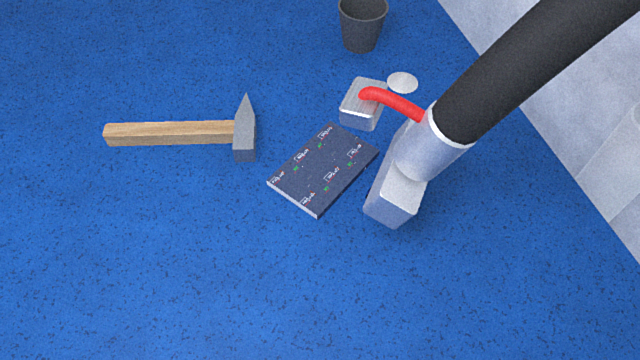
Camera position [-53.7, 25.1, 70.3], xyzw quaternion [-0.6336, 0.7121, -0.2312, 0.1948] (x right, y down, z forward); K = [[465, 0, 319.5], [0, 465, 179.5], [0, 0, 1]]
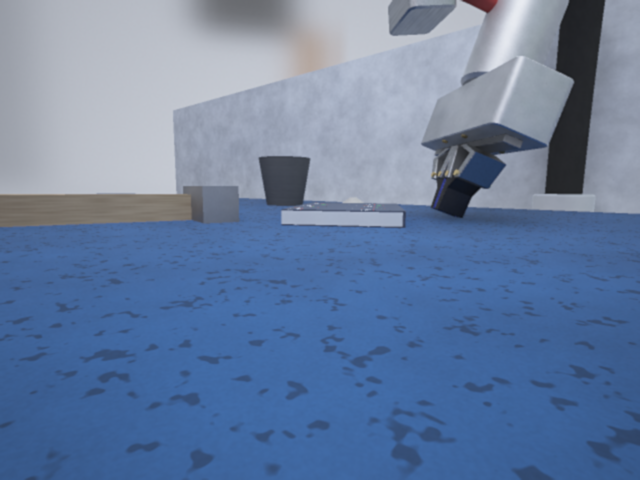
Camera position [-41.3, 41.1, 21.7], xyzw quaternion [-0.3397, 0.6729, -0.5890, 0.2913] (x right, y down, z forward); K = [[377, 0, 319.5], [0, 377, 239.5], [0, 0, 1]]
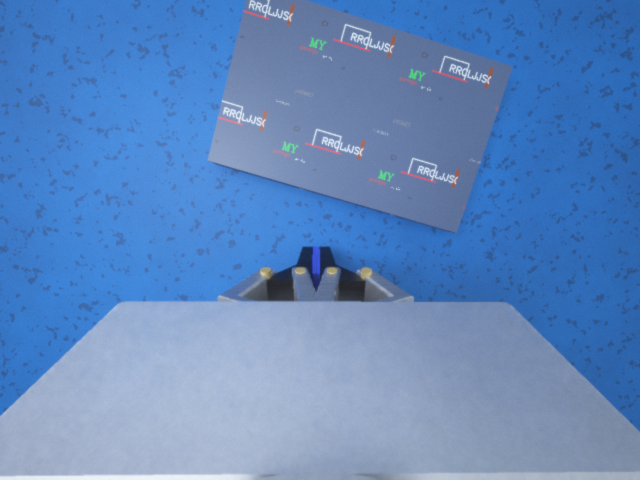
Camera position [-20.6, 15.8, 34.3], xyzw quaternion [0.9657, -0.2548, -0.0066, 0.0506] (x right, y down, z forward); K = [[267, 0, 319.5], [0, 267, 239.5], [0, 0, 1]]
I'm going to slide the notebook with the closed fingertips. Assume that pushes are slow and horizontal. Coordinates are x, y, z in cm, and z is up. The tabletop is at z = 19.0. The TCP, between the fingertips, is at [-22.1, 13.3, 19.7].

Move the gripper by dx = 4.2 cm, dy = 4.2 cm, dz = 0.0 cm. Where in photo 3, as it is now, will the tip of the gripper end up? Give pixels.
[345, 159]

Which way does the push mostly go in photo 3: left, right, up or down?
up

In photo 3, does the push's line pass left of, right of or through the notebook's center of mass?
Through it

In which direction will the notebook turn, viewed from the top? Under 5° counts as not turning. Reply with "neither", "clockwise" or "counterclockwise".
neither
